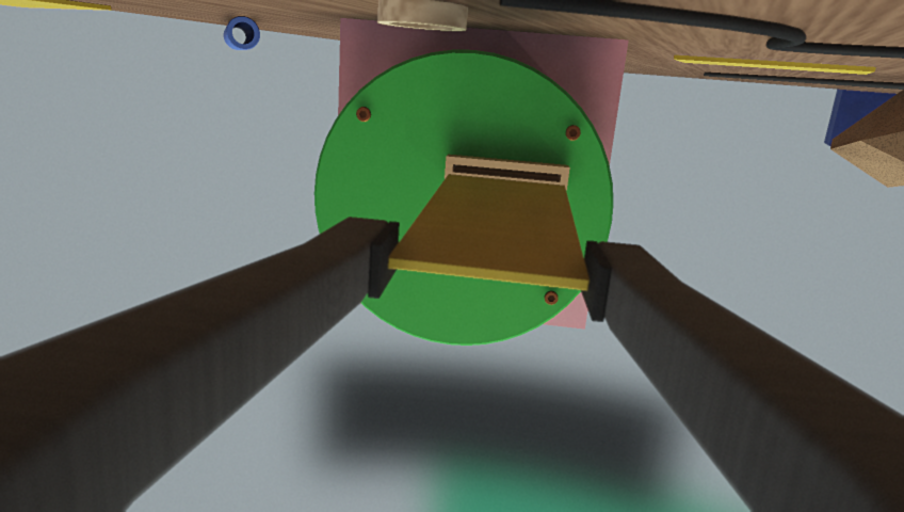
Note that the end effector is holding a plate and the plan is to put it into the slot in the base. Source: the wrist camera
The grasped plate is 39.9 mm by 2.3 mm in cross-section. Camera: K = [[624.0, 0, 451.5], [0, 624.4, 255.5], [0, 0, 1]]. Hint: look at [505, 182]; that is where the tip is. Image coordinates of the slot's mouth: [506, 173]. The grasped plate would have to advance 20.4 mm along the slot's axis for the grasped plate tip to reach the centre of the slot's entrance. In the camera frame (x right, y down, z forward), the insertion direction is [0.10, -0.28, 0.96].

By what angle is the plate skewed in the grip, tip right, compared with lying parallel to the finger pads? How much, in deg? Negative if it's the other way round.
+2

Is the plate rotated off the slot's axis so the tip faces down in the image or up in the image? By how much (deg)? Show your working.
Tip at [505, 182]
50 mm back along its center line: [498, 217]
If it were straight, that would be at [502, 213]
The difference has a component of 4.2 px down in the image
At about 3.66 px/mm, that's 4.2 / 3.66 = 1.1 mm
Its rear end leans asin(1.1 / 50) = 1° that way, so its tip points up in the image
Final answer: up, 1 degree

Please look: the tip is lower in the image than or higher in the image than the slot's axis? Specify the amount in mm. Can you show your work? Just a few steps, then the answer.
Tip at [505, 182], slot at [506, 173]
Gap along the axis ≈ 20.4 mm
Pushed straight in, it lands at [506, 173]
Its miss has a component of 0.4 px down in the image
Scale that way ≈ 2.66 px/mm
Offset = 0.4 / 2.66 = 0.2 mm
Final answer: lower, 0.2 mm

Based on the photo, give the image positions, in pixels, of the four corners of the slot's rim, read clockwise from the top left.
[452, 164], [561, 174], [560, 182], [452, 172]

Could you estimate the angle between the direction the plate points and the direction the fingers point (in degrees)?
3 degrees

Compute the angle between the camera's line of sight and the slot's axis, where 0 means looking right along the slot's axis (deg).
9 degrees

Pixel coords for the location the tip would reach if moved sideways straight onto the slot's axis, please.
[505, 182]
